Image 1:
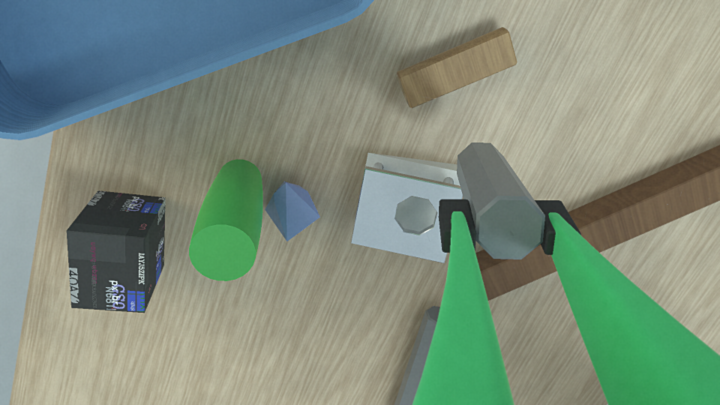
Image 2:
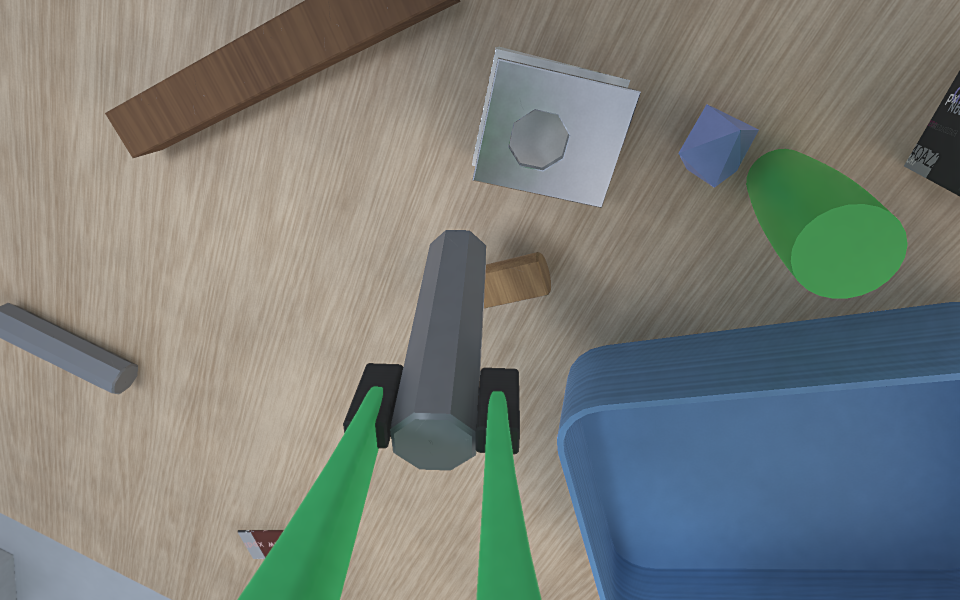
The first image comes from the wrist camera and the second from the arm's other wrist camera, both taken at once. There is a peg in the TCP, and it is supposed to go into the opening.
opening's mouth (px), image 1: (415, 215)
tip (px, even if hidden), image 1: (479, 164)
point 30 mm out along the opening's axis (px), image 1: (413, 245)
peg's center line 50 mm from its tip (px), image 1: (496, 199)
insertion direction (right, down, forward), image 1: [0.12, -0.39, 0.91]
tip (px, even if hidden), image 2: (458, 253)
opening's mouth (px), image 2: (539, 141)
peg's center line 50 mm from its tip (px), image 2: (445, 355)
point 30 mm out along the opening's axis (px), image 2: (547, 167)
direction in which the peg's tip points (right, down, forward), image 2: [0.04, -0.59, 0.81]
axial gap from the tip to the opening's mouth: 18.5 mm
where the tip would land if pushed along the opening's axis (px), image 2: (461, 231)
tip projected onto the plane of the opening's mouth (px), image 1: (476, 150)
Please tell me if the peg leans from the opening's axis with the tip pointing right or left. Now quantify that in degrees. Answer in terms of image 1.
left, 1.6°
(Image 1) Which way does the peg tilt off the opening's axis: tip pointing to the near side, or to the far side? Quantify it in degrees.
far side, 6.2°
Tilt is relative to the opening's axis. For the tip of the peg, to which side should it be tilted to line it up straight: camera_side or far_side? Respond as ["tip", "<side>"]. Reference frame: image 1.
["tip", "camera_side"]
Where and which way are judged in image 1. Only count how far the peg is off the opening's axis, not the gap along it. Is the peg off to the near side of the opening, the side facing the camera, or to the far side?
near
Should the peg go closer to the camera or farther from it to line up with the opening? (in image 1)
Farther
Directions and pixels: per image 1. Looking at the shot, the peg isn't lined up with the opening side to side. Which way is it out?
Right
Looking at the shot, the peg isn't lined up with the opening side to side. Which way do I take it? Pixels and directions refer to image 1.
Left
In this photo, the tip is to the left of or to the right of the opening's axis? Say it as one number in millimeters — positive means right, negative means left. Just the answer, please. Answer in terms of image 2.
-27.4
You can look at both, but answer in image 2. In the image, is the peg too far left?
Yes
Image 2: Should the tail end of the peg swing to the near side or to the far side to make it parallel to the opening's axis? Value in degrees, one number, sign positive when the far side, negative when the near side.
-6.3
